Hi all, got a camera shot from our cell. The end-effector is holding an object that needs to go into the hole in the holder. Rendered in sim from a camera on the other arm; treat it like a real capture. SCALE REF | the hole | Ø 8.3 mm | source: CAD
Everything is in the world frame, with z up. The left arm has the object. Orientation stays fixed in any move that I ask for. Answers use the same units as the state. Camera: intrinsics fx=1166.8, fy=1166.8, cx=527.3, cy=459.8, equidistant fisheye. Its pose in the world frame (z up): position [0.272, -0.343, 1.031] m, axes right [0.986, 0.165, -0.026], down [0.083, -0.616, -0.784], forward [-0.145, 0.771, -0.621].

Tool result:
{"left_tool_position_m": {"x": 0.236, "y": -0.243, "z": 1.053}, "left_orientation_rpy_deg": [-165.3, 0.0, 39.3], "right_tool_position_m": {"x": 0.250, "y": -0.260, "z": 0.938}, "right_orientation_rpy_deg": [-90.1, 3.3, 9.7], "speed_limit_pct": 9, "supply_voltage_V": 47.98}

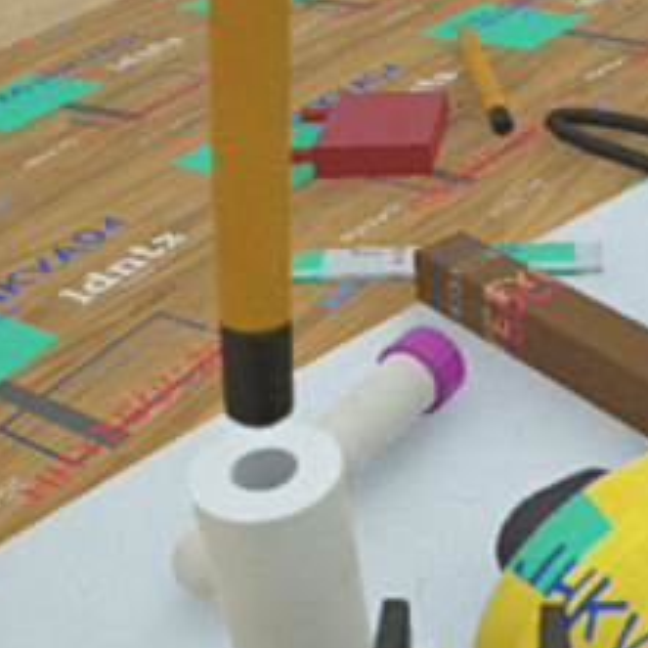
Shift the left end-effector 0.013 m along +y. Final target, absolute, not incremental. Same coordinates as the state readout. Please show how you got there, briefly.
Now at {"x": 0.236, "y": -0.243, "z": 1.053}
Move by {"x": 0.000, "y": 0.013, "z": 0.000}
x: 0.236 + 0.000 = 0.236
y: -0.243 + 0.013 = -0.230
z: 1.053 + 0.000 = 1.053
=> {"x": 0.236, "y": -0.230, "z": 1.053}
